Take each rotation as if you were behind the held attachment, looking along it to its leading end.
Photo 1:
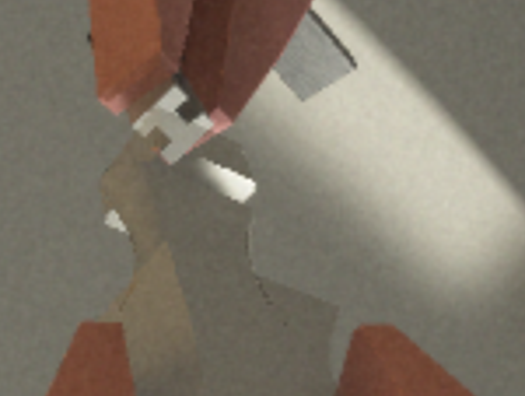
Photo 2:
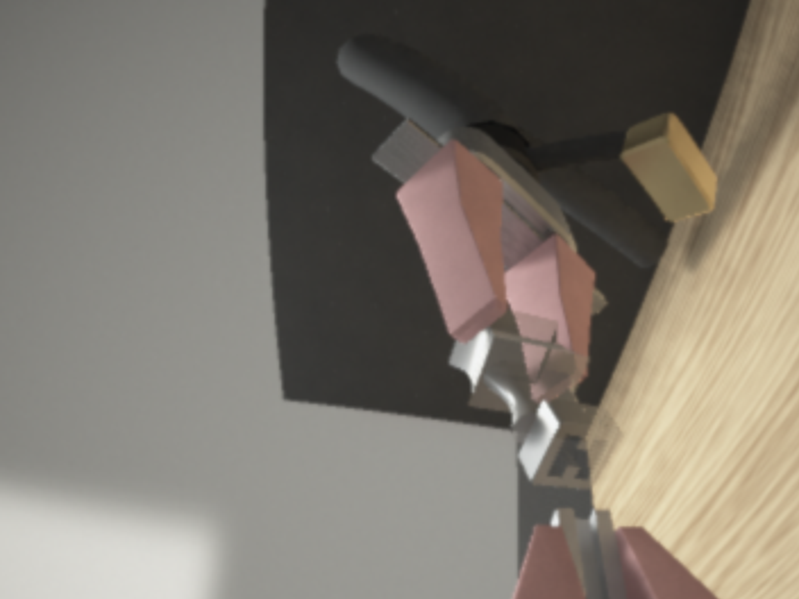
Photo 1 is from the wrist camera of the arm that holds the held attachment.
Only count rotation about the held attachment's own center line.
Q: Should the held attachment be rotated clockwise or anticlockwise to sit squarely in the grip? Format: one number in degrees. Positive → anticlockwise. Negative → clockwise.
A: 25.5
